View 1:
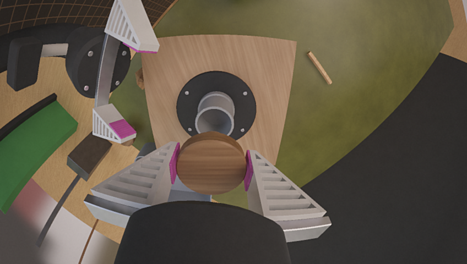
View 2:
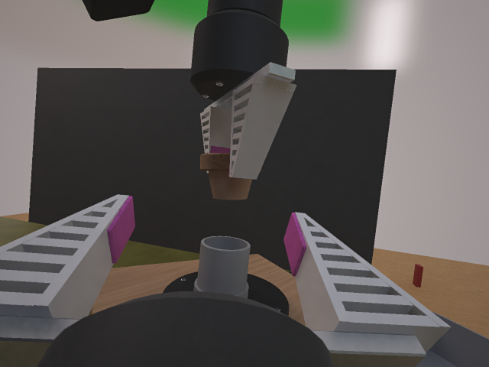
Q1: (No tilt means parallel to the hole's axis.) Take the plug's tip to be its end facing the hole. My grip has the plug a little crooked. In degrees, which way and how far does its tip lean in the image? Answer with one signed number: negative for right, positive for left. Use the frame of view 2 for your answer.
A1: -4°
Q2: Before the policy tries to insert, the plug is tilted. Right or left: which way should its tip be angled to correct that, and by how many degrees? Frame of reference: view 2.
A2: Left, 4 degrees
